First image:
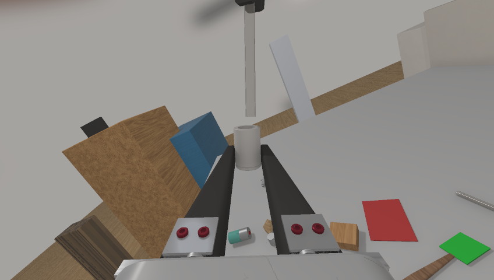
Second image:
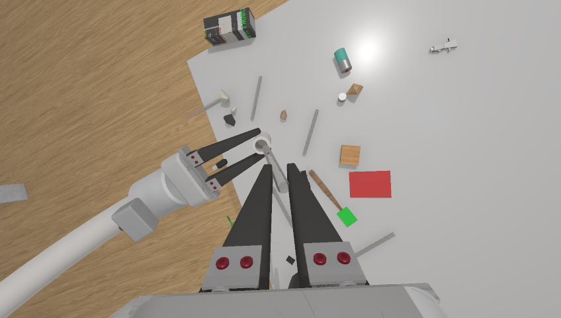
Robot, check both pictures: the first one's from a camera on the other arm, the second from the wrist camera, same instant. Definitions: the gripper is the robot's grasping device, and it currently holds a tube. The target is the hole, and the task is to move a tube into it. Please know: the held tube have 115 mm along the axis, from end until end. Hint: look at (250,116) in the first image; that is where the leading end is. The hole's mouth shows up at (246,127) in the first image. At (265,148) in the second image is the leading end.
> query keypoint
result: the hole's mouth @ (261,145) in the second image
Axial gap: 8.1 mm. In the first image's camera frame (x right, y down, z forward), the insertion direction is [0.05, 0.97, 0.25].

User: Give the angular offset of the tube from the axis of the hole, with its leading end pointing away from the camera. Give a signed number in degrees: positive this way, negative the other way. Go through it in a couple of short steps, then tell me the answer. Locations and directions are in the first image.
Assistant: If it were straight, the tube would be seen about 83° from end-on
It's seen about 92° from end-on
Its rear end leans 92 - 83 = 9° away from the camera, so its leading end points toward the camera
Answer: -9

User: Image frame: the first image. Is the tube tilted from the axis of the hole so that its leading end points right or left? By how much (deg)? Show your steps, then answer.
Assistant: Leading end at (250,116)
50 mm back along its center line: (249,54)
If it were straight, that would be at (247,51)
The difference has a component of 2.0 px right
At about 1.26 px/mm, that's 2.0 / 1.26 = 1.6 mm
Its rear end leans asin(1.6 / 50) = 2° that way, so its leading end points left
Answer: left, 2°

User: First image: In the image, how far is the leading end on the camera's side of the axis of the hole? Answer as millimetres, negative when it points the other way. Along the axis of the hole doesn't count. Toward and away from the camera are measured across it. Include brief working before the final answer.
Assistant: The first image: leading end at (250,116), hole at (246,127)
The second image: leading end at (265,148), hole at (261,145)
Let g be the gap along the axis, d the offset away from the first image's camera, and s the offset to the right in the first image
s ≈ 3.7 mm
In the first image it looks 8.8 mm out along the axis: 0.98 g + 0.18 d = 8.8
In the second image it looks 1.5 mm out along the axis: 0.26 g - 0.68 d + 0.69 s = 1.5
Solving: g = 8.1 mm, d = 4.7 mm
Answer: -4.7

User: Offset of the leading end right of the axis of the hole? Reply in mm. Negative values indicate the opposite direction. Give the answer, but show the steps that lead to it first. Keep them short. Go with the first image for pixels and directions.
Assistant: Leading end at (250,116), hole at (246,127)
Gap along the axis ≈ 8.1 mm
Pushed straight in, it lands at (251,126)
Its miss has a component of 4.4 px right
Scale that way ≈ 1.19 px/mm
Offset = 4.4 / 1.19 = 3.7 mm
Answer: 3.7
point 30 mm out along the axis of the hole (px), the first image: (244,89)
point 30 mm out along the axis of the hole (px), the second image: (259,152)
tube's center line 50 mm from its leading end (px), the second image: (271,159)
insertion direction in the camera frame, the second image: [-0.02, -0.31, 0.95]
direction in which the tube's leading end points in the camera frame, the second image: [-0.17, -0.26, 0.95]
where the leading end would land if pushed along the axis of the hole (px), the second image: (266,146)

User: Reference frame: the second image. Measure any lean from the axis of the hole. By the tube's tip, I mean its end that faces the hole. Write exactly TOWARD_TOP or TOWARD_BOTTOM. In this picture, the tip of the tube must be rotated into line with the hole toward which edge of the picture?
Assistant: TOWARD_TOP

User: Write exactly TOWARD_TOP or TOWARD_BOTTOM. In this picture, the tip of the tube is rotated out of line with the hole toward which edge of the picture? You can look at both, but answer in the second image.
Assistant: TOWARD_BOTTOM
